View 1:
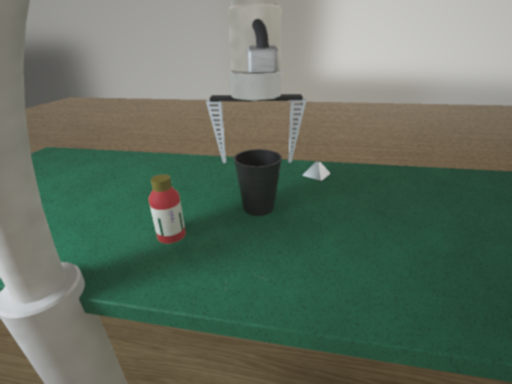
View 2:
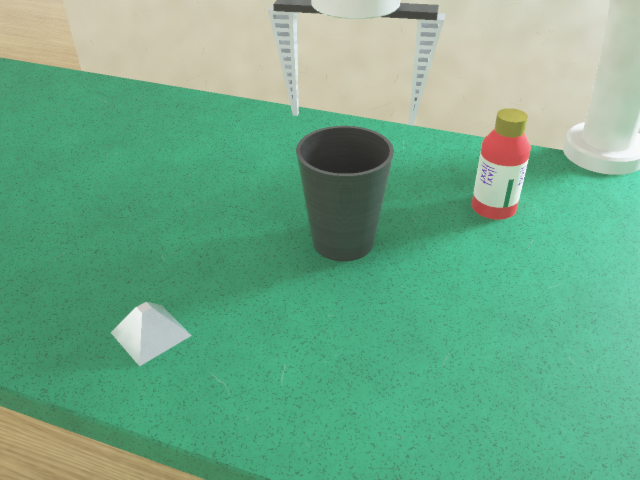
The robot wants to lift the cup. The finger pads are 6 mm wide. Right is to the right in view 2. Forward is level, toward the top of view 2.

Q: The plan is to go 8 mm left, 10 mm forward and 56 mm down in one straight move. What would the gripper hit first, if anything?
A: Nothing
